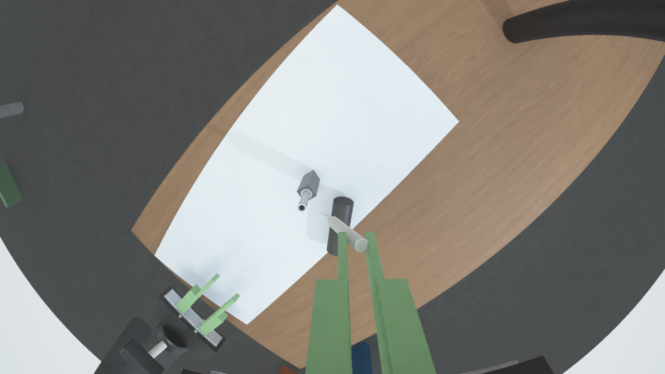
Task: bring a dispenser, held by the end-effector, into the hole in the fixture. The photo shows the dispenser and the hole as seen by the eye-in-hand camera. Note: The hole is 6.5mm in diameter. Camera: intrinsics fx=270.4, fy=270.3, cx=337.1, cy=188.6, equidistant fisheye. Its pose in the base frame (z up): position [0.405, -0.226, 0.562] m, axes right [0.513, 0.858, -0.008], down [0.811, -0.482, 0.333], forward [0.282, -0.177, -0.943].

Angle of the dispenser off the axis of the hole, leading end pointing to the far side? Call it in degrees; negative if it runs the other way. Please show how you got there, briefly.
Leading end at [321, 212]
50 mm back along its center line: [335, 223]
If it were straight, that would be at [318, 236]
The difference has a component of 14.2 px to the near side
At about 1.04 px/mm, that's 14.2 / 1.04 = 13.7 mm
Its tail end leans asin(13.7 / 50) = 16° that way, so its leading end points to the far side
Answer: +16
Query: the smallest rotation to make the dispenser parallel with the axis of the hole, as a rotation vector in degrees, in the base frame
[21, 2, 0]
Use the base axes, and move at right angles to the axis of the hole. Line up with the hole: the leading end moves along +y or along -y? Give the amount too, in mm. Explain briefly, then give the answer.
Move right ≈ -21.1 mm, along [0.71, 0.70, 0.00]
Move to the far side ≈ 6.4 mm, along [0.70, -0.71, 0.00]
y: -21.1 × 0.7 + 6.4 × -0.71 = -19.3 mm
Answer: 19.3 mm -y
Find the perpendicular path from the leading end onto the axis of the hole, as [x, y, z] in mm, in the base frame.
[-10.5, -19.4, 0.0]
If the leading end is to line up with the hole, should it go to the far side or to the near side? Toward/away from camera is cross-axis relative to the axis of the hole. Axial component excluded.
far side
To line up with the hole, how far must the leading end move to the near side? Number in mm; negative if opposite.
-6.4
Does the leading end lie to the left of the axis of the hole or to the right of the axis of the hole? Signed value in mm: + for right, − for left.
+21.1
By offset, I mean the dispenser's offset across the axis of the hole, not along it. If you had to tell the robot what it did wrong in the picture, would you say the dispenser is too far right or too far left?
I'd say it's too far right.
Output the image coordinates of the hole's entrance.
[301, 207]
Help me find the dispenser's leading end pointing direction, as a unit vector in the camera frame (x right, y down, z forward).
[-0.29, -0.12, 0.95]
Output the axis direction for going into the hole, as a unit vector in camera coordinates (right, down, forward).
[0.01, -0.33, 0.94]
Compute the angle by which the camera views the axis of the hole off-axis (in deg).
25
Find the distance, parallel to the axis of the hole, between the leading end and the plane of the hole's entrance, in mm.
Can't tell exactly at this size: probably 0 to 24 mm. A closer look would settle it.
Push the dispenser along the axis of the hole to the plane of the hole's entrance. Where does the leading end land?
[322, 207]
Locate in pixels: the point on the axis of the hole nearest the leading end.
[300, 212]
